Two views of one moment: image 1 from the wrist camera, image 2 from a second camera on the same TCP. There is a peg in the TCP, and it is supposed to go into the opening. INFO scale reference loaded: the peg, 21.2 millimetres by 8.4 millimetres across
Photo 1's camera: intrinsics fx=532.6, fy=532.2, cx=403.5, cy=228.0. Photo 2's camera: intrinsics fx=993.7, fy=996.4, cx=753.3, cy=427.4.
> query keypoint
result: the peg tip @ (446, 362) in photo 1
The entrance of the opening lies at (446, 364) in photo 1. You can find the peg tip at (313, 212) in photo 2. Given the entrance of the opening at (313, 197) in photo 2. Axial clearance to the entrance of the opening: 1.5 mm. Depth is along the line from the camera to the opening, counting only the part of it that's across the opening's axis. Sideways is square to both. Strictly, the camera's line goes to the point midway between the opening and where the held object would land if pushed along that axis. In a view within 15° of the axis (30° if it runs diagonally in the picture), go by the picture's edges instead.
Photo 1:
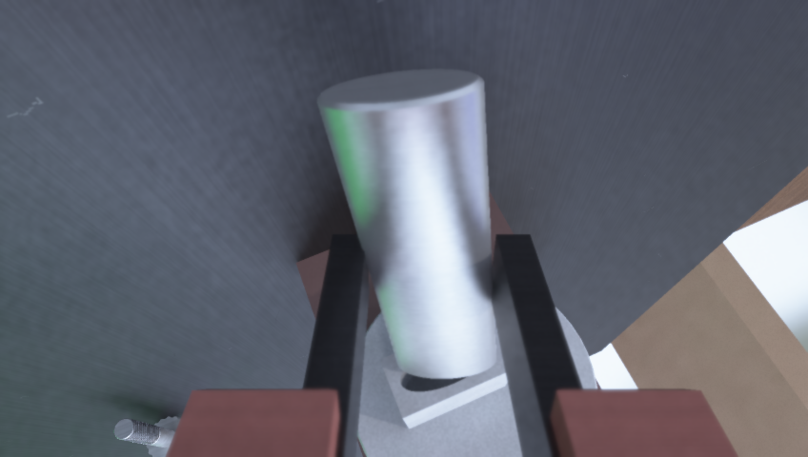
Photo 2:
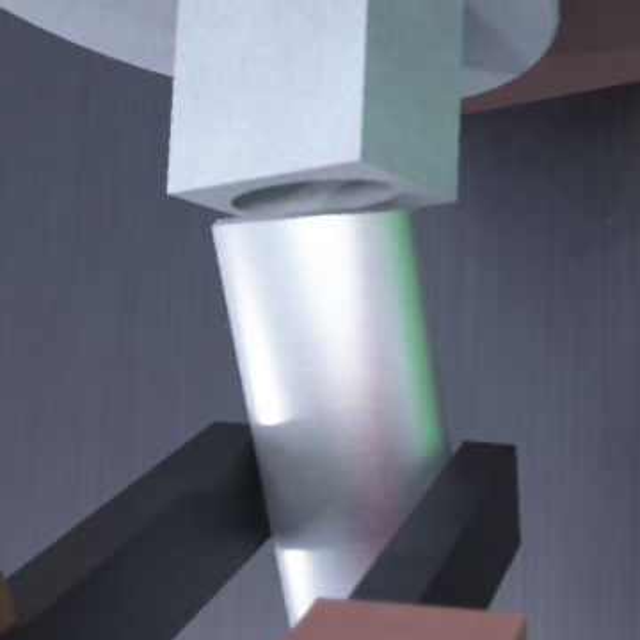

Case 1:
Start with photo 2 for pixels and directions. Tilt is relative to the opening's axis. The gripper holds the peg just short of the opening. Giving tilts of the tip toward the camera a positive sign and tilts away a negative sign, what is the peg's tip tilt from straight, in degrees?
+14.4°

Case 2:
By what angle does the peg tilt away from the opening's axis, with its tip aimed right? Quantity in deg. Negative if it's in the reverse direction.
-11.8

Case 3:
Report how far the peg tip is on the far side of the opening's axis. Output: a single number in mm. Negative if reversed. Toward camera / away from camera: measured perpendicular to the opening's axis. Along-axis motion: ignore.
0

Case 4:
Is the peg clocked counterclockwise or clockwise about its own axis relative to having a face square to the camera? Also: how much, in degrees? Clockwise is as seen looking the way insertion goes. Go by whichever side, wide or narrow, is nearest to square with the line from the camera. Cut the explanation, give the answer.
Counterclockwise, 23.5°

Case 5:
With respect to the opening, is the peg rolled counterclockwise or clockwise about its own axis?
Clockwise
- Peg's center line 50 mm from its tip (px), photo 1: (416, 190)
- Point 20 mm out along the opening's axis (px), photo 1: (446, 341)
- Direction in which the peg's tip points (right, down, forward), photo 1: [0.15, 0.69, 0.71]
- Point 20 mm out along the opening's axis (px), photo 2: (304, 388)
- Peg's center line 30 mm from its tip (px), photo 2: (360, 488)
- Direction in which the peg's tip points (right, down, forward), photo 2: [-0.08, -0.97, -0.22]
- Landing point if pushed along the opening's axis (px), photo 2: (313, 197)
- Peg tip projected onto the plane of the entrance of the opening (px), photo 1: (446, 363)
